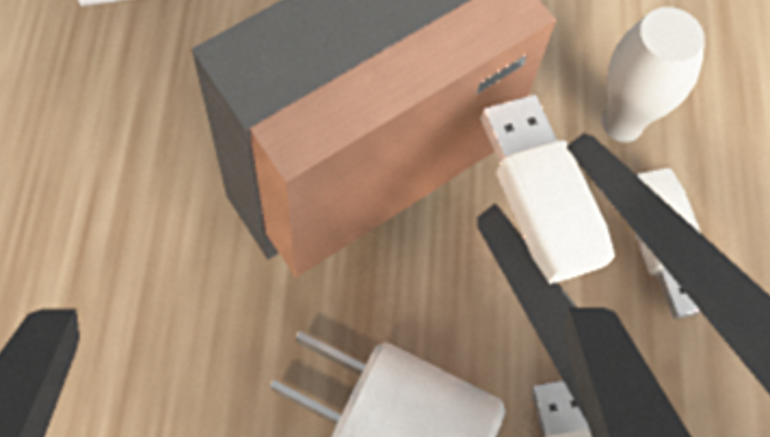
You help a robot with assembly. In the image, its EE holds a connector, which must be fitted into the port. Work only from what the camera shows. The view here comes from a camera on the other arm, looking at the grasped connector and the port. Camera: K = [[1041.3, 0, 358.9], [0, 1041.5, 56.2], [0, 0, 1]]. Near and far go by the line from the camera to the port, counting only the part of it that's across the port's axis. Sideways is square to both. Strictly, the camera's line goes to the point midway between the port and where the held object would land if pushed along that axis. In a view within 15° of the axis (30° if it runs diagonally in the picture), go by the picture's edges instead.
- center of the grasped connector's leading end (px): [507, 106]
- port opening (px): [501, 74]
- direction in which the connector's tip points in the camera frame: [-0.32, -0.83, 0.45]
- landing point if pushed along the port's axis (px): [490, 84]
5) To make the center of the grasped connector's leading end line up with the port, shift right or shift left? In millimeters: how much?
3.3 mm right
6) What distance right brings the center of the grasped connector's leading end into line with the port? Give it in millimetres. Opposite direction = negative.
3.3
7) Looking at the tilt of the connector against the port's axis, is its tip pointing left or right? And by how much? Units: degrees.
14° right
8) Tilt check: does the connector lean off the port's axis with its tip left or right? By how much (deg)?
14° right
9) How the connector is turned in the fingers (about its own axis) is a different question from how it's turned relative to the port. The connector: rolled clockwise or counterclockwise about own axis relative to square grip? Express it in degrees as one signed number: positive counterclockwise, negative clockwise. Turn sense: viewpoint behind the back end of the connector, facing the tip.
-27
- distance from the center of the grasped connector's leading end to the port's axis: 3.4 mm
